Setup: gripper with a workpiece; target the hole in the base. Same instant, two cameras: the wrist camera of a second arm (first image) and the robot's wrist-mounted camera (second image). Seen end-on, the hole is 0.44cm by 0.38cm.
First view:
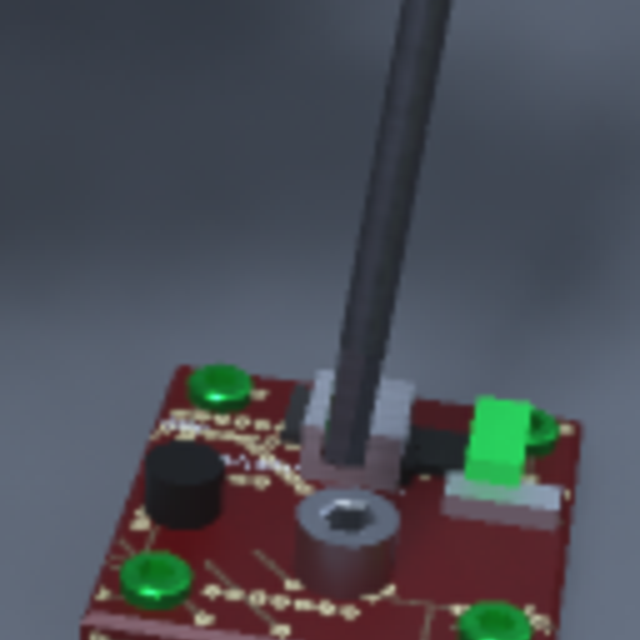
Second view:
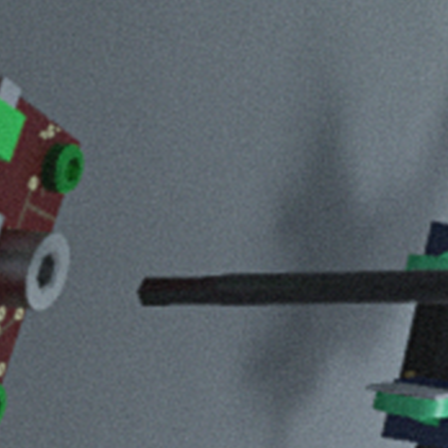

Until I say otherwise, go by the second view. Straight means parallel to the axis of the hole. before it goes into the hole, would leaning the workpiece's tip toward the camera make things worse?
no
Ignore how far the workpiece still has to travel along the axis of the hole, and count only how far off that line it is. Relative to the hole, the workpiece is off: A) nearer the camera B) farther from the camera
B
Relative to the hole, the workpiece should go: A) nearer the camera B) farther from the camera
A
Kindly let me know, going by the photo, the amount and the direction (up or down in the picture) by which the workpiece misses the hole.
Down, 1 mm
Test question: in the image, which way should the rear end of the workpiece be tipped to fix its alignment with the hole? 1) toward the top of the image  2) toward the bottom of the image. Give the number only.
2
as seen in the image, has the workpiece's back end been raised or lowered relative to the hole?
it's been raised.
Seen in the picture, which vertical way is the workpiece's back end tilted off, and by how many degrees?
Up, 6°
